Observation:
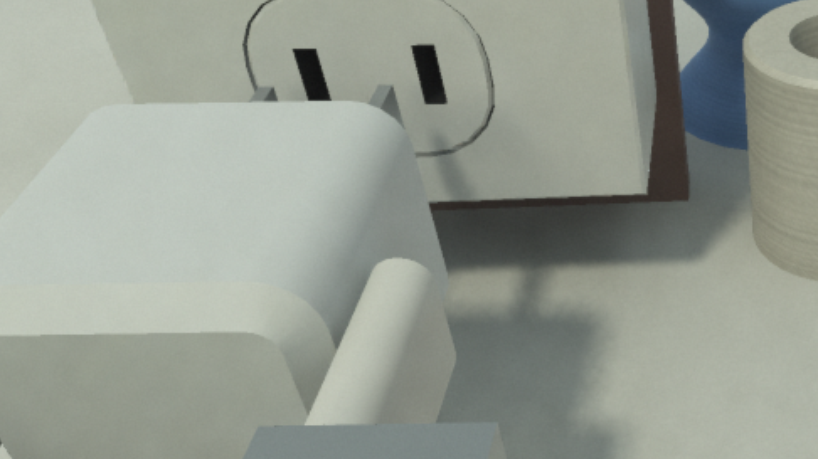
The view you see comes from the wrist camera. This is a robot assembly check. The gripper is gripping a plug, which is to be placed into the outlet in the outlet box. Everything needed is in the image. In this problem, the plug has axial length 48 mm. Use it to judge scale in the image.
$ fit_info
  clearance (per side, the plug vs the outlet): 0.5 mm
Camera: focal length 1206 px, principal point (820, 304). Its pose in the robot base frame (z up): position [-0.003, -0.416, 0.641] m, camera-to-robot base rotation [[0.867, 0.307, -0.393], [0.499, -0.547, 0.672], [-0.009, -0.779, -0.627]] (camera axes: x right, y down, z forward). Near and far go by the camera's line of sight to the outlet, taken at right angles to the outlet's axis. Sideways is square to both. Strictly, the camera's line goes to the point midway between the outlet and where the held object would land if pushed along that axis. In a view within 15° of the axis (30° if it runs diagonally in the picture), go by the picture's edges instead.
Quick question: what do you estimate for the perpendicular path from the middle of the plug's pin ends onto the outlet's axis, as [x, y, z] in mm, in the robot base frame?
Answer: [2.7, 1.7, 1.4]
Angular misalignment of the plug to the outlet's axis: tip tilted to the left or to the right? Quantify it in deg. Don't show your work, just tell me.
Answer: right, 1°
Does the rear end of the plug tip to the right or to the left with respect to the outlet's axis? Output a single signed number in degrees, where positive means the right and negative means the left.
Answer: -1
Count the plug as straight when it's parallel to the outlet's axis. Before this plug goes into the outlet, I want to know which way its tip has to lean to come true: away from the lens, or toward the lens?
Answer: Away from the lens
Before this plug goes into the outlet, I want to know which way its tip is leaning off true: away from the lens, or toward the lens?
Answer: Toward the lens
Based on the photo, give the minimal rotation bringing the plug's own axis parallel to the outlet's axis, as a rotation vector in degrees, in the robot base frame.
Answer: [-1, -1, 3]
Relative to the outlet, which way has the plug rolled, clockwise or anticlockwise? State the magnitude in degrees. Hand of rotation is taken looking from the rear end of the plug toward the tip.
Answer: 0°
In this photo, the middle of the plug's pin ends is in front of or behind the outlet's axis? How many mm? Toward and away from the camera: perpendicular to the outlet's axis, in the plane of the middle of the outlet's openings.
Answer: behind, 2.9 mm
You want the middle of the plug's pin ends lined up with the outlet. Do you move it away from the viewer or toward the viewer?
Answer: toward
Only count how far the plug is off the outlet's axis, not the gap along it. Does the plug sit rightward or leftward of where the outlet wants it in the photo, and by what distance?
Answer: Leftward, 1.8 mm
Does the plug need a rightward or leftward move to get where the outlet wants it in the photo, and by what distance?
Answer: Rightward, 1.8 mm
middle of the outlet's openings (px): (371, 76)
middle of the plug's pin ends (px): (334, 109)
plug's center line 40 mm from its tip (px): (191, 360)
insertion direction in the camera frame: [-0.06, -0.63, 0.78]
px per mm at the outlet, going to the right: 9.8
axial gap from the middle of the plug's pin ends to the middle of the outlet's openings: 4.5 mm
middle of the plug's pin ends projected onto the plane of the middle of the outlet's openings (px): (345, 88)
